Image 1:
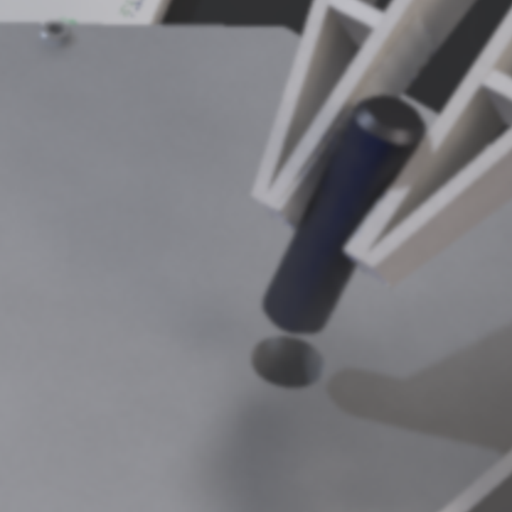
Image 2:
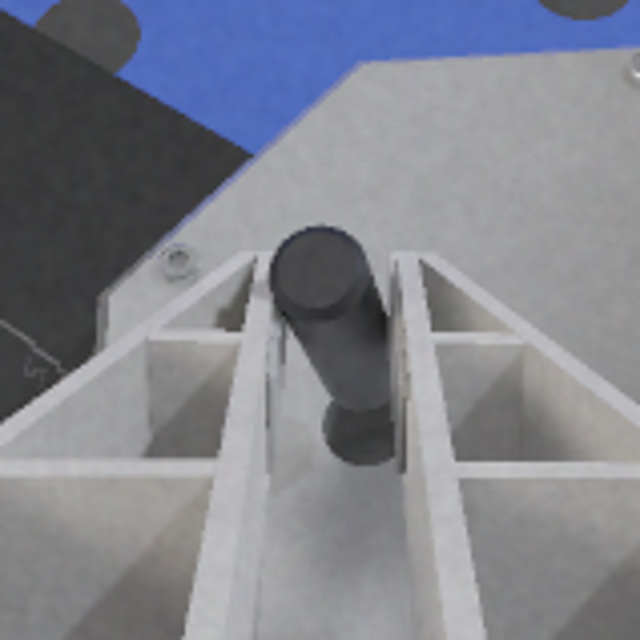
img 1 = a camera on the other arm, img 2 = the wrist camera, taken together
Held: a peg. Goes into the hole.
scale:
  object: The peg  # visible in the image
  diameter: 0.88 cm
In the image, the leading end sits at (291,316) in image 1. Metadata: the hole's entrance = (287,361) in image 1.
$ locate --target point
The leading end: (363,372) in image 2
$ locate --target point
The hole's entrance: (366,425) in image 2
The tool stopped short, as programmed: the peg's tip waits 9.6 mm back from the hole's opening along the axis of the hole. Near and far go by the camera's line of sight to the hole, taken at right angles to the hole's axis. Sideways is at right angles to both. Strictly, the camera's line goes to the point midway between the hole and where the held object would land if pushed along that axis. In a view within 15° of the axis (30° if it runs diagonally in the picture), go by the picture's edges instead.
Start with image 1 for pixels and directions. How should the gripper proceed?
Swing the peg's tail end 8° left and 6° towards the camera, pivoting on its leading end. Move the peg 1 mm right and 2 mm away from the camera. Then guide it straight in.

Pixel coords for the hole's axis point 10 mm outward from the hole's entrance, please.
(303,307)

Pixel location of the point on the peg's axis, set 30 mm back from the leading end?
(384,130)

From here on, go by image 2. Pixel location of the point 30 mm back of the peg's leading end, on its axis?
(321,279)

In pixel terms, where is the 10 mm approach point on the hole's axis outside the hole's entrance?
(362,388)

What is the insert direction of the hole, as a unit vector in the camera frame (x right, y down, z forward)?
[0.04, 0.47, 0.88]

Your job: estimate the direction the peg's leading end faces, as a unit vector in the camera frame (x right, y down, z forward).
[0.12, 0.32, 0.94]

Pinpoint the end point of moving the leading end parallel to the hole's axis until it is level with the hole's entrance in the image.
(367,408)

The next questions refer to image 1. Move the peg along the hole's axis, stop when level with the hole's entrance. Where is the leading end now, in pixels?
(277,368)

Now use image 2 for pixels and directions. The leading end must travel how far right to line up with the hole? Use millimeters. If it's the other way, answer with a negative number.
0
